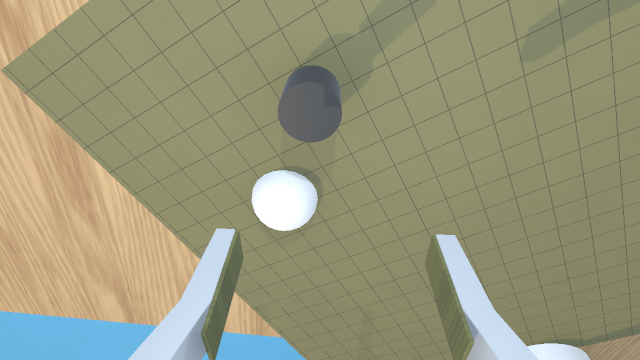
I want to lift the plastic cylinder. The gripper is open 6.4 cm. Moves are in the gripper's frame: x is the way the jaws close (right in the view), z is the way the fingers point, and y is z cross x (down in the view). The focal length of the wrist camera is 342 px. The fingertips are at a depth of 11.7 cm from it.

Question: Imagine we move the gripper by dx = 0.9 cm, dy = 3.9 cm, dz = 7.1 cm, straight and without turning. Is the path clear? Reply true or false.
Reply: false

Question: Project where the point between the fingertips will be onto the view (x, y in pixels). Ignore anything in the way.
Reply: (346, 206)
